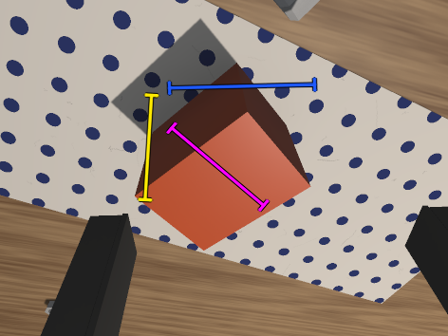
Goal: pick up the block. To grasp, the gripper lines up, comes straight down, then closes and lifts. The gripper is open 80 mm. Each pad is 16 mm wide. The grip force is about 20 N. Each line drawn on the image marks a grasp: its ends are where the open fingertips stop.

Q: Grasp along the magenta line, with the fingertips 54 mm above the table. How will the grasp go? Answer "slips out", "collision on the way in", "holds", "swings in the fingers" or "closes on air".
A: holds
